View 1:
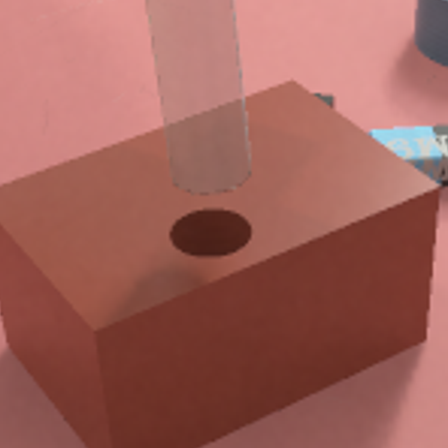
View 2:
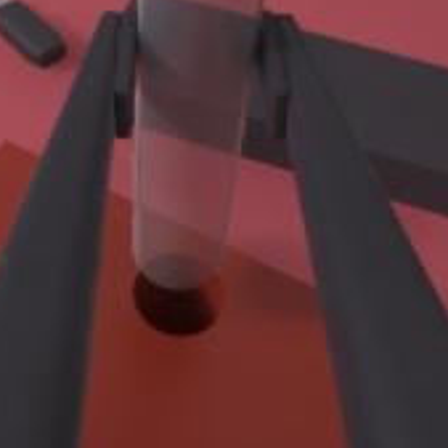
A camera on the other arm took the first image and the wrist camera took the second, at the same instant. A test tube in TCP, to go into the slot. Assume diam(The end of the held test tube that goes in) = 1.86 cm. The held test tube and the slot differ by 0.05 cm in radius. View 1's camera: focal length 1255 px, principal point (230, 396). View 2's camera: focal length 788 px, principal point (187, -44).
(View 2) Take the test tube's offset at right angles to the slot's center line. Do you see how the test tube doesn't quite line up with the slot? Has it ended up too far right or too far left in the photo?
It's ended up too far left.
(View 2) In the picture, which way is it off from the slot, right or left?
left
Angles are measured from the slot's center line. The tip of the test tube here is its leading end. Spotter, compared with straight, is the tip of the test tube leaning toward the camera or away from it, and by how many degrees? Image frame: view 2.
Away from the camera, 7°
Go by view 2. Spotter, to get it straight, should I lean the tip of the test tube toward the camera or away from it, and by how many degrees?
Toward the camera, 7°
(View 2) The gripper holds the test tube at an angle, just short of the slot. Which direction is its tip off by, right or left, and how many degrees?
Right, 3 degrees
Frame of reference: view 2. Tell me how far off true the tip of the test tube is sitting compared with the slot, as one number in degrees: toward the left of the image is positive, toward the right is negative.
-3°
